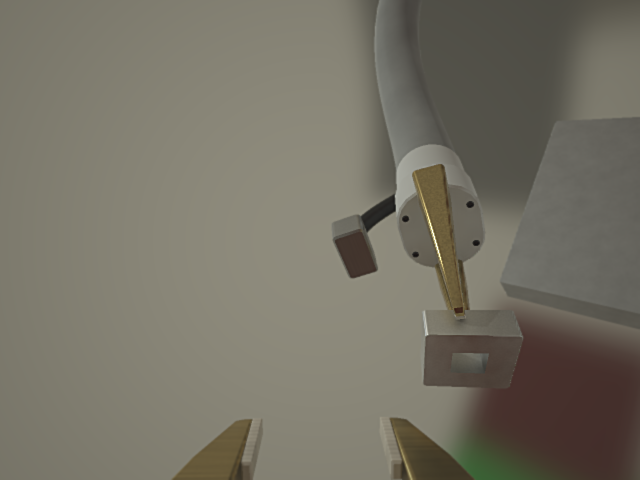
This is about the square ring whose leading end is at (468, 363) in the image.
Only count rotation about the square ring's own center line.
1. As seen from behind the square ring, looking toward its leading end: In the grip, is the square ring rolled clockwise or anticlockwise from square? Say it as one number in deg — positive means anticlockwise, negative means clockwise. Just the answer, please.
+12
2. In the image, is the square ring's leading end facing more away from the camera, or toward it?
Toward
